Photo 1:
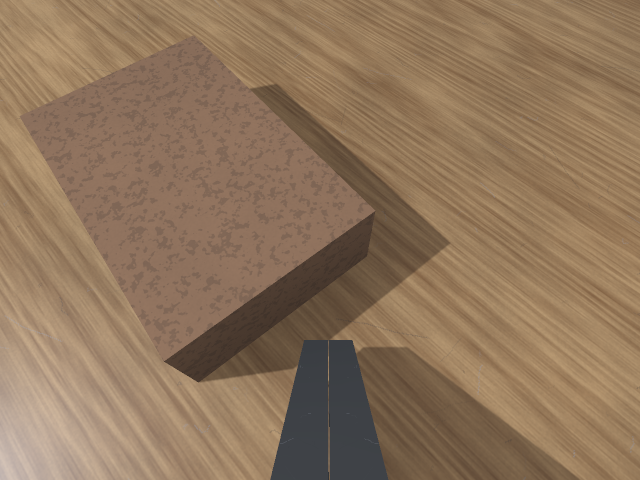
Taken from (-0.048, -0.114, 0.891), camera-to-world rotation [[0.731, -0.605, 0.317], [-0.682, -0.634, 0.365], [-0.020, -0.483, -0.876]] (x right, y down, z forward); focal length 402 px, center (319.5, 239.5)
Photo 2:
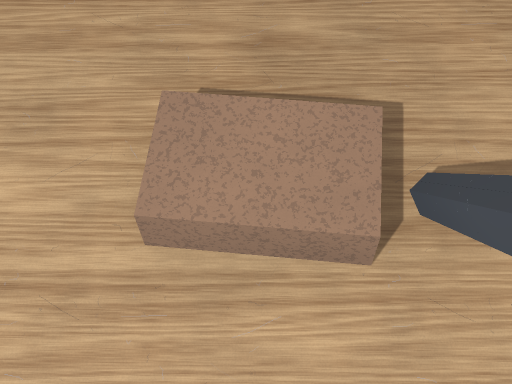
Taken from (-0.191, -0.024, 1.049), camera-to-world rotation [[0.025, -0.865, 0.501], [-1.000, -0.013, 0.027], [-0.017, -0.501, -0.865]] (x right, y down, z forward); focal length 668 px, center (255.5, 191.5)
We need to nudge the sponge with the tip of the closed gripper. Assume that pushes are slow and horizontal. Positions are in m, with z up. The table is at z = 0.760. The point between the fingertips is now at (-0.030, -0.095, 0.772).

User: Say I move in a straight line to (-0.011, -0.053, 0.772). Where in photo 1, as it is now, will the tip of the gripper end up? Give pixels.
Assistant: (282, 230)

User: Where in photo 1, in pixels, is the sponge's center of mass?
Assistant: (195, 187)

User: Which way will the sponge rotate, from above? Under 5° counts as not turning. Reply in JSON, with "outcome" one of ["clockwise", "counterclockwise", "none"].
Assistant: {"outcome": "counterclockwise"}

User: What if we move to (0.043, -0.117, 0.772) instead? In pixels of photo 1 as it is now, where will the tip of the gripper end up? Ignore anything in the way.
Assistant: (534, 254)
